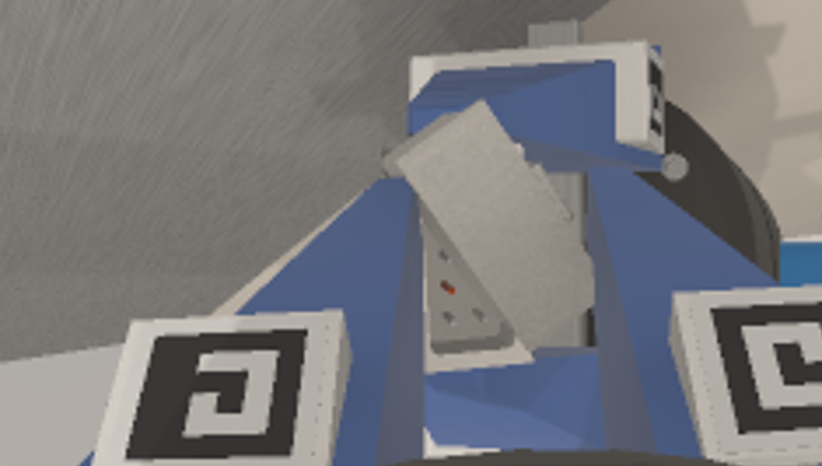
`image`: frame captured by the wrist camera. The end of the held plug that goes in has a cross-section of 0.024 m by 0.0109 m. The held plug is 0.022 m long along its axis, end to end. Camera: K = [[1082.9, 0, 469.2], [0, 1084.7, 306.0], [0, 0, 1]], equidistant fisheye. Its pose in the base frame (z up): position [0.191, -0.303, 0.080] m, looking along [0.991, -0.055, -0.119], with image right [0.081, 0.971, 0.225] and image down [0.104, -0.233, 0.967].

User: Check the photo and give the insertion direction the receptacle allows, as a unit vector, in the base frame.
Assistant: [0.93, -0.20, -0.31]

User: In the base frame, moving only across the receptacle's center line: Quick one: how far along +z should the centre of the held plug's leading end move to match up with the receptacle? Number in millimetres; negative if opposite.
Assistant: 5.9

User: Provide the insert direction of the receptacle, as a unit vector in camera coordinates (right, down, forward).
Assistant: [-0.19, -0.16, 0.97]

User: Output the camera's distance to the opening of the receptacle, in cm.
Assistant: 14.0 cm

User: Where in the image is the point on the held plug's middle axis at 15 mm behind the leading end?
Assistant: (493, 222)

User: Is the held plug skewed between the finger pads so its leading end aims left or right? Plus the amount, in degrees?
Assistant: 12 degrees left

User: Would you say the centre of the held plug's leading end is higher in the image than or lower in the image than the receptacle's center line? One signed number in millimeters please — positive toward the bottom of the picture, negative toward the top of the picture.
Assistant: -6.2

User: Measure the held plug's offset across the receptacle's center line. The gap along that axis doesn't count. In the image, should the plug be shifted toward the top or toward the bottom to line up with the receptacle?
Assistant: Toward the bottom

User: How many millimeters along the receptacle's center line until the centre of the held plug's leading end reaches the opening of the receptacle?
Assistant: Hard to tell when looking along the axis: probably 0 to 14 mm. A look from the side would help.

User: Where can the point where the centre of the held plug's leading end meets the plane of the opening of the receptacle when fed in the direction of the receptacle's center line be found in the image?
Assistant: (465, 211)

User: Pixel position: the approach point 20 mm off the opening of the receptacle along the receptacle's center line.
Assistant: (501, 279)

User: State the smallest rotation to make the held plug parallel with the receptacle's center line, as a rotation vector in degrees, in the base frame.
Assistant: [0, 0, 0]

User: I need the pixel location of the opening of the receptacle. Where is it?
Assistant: (468, 259)

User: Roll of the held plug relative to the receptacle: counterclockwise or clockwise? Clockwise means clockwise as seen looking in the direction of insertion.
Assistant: Counterclockwise

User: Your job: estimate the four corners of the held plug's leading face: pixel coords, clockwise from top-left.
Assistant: (378, 160), (449, 110), (554, 262), (486, 312)

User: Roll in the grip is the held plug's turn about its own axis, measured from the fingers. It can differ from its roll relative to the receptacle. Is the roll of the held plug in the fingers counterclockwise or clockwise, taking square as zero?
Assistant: Counterclockwise

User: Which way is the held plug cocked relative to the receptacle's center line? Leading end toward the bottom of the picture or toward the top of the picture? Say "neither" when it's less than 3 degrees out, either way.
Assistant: neither

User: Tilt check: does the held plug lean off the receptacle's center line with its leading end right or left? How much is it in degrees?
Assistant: 0 degrees

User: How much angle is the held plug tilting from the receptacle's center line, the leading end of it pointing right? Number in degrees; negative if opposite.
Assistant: 0
